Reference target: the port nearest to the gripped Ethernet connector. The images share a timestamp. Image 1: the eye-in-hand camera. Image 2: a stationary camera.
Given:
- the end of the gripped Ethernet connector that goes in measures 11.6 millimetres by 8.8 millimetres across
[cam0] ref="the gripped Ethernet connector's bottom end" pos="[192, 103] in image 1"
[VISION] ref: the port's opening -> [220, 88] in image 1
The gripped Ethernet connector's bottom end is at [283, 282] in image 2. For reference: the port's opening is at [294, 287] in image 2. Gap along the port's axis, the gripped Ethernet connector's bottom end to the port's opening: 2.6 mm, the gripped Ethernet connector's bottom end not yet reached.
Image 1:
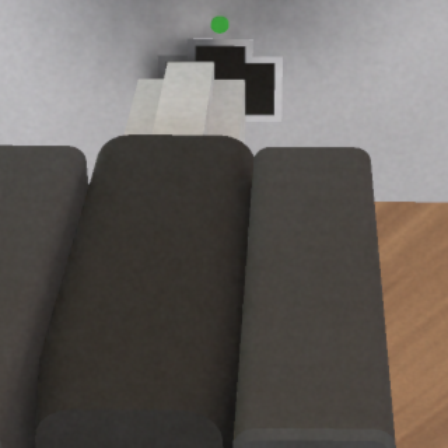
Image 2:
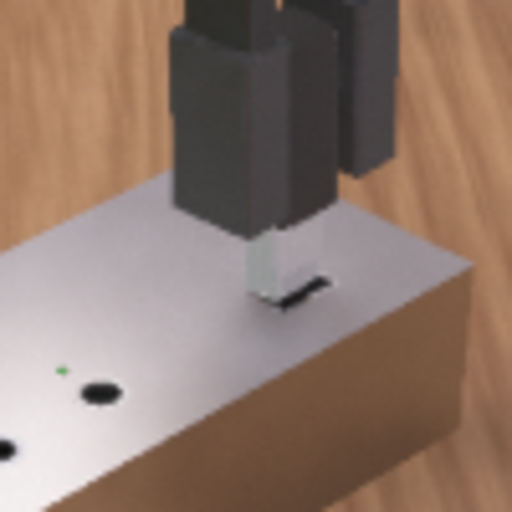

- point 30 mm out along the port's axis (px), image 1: [202, 286]
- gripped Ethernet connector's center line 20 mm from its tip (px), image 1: [172, 223]
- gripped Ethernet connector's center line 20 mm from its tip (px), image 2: [283, 177]
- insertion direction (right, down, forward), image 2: [0.02, 0.83, 0.55]
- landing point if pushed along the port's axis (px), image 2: [283, 295]
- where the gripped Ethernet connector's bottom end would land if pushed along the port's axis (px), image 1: [194, 90]
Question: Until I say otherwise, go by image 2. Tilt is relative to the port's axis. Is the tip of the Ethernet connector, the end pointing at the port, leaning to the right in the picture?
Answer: Yes
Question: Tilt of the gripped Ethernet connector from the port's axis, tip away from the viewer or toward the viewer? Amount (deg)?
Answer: toward, 1°
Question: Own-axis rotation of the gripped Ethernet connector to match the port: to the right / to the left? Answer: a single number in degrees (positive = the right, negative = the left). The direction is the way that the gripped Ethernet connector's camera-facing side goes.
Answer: -1
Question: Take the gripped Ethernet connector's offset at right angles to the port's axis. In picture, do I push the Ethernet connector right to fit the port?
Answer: Yes
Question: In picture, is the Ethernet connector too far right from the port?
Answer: No
